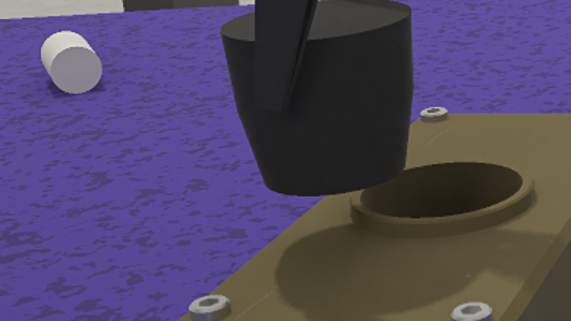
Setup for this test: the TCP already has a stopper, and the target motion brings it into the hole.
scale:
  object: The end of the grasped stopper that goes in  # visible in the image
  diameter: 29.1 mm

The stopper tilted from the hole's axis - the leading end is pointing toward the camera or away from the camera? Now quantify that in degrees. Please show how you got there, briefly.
If it were straight, the stopper would be seen about 72° from end-on
It's seen about 72° from end-on
Its tail end leans 72 - 72 = 0°
Answer: 0°

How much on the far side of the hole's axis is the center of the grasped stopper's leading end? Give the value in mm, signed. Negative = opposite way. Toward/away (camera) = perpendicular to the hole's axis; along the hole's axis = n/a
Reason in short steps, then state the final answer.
Leading end at (335, 172), hole at (442, 188)
Gap along the axis ≈ 8.9 mm
Pushed straight in, it lands at (341, 221)
Its miss has a component of 19.5 px toward the camera
Scale that way ≈ 1.9 px/mm
Offset = 19.5 / 1.9 = 10.3 mm
Answer: -10.3
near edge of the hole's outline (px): (448, 215)
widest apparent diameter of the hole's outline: 163 px
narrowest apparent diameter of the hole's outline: 53 px
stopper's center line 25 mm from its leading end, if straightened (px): (318, 29)
